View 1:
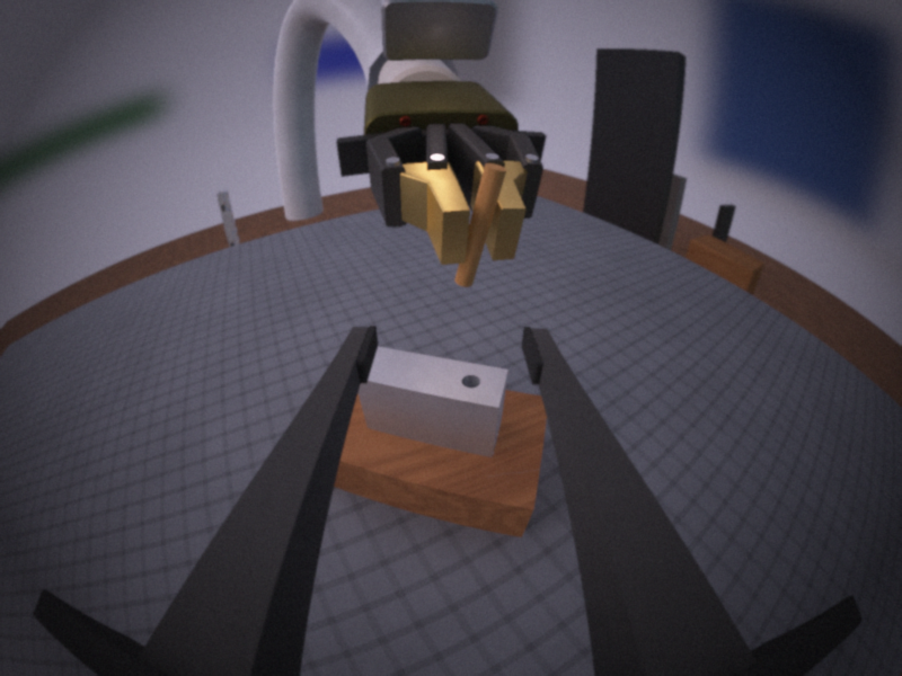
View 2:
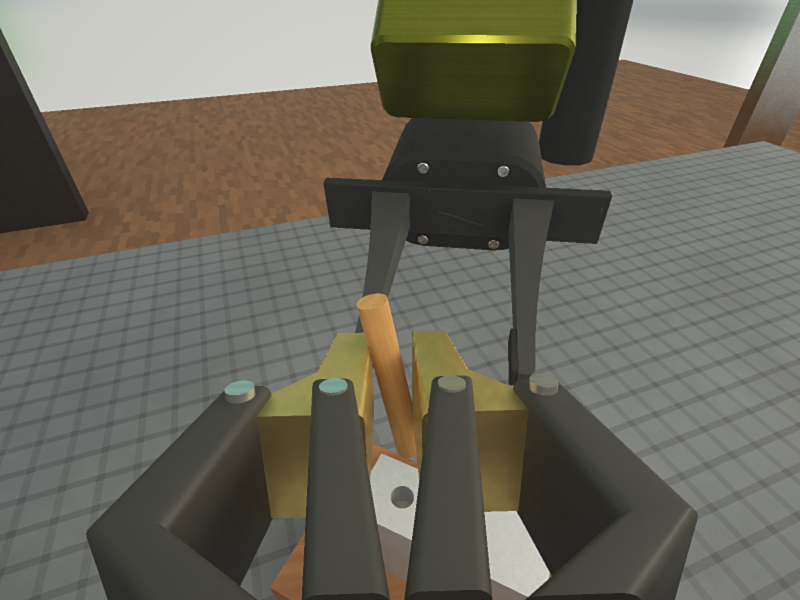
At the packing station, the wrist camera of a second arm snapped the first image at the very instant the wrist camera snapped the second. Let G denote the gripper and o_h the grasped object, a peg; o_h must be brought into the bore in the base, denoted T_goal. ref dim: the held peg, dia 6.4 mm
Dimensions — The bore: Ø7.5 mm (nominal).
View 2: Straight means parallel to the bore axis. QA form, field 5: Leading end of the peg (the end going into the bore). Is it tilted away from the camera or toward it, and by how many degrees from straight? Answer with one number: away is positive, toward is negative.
-9°

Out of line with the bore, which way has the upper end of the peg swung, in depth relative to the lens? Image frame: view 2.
Away from the lens

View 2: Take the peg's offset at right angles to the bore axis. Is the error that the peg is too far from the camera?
No

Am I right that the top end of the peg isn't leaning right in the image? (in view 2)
Yes

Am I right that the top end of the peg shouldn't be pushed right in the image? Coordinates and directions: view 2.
No

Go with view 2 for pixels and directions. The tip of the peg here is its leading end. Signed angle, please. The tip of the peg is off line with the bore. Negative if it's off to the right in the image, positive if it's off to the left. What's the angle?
-11°

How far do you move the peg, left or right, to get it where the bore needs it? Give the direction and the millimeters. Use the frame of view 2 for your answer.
1.9 mm left

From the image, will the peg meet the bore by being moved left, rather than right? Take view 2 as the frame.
Yes
